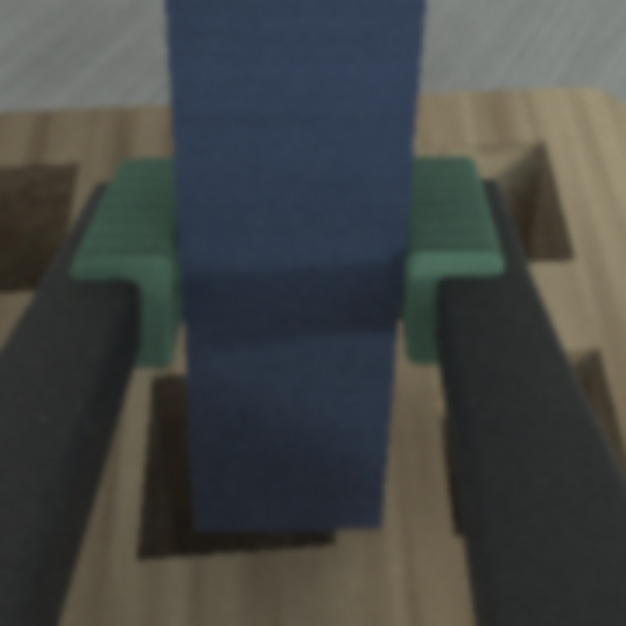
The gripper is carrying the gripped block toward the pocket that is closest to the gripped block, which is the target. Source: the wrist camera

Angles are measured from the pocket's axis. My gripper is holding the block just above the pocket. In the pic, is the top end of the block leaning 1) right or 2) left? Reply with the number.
1

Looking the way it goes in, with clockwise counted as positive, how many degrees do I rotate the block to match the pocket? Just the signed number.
-3

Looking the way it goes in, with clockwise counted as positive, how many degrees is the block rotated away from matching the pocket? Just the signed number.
+3

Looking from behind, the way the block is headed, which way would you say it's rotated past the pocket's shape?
Clockwise.

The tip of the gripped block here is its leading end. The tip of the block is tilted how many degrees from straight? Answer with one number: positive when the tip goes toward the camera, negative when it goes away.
+2°

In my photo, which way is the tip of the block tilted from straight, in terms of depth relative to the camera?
Toward the camera

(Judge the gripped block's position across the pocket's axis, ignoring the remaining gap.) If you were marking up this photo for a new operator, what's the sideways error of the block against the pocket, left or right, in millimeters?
Right, 5 mm

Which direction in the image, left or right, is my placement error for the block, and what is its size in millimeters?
Right, 5 mm

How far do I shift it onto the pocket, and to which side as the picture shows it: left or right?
5 mm to the left
